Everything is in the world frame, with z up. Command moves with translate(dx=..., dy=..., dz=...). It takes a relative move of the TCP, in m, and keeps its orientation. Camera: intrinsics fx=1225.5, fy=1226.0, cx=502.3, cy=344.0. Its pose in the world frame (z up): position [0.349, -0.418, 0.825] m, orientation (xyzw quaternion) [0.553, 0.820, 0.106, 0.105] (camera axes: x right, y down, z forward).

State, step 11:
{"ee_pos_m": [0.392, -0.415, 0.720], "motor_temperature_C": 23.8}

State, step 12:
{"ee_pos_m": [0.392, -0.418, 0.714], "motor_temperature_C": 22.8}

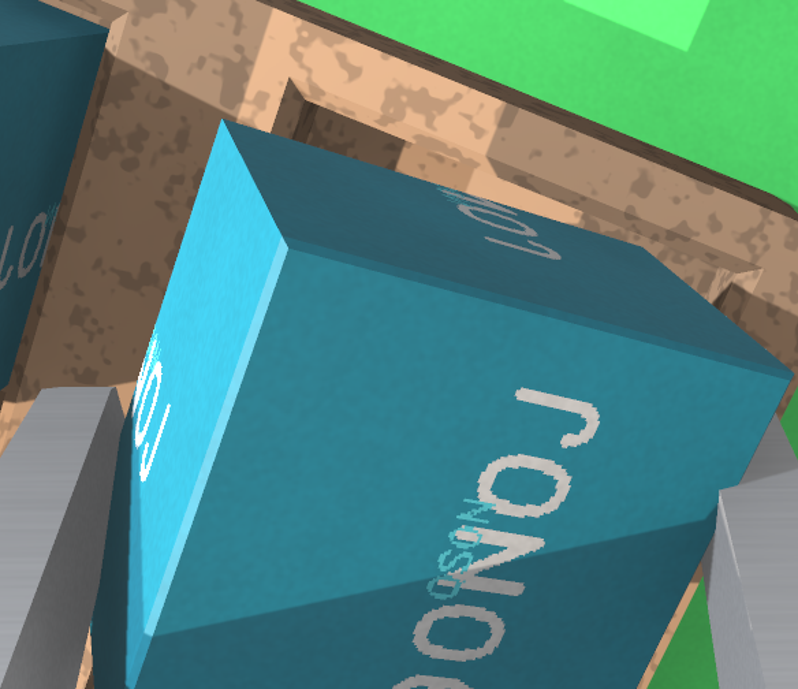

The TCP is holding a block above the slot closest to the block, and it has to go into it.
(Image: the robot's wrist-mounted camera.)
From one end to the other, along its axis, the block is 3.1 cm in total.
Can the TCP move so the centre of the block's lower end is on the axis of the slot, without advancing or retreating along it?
translate(dx=0.002, dy=0.007, dz=0.000)
